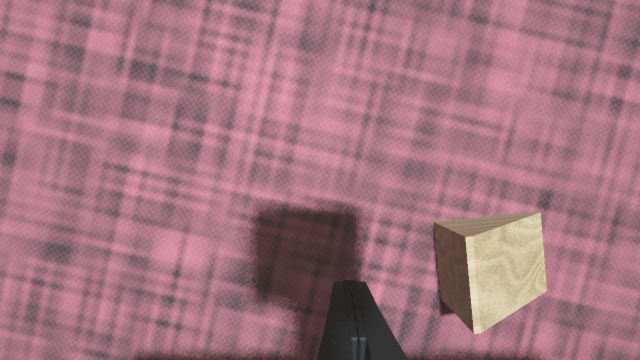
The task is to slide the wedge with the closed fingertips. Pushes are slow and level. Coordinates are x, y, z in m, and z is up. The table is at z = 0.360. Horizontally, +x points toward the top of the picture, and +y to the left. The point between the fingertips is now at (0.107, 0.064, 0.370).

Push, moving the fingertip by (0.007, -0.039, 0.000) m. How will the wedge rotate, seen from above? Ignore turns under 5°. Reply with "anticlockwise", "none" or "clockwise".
none

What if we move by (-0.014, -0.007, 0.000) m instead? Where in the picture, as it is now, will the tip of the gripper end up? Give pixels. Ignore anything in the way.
(368, 333)

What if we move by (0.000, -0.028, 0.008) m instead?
(444, 298)
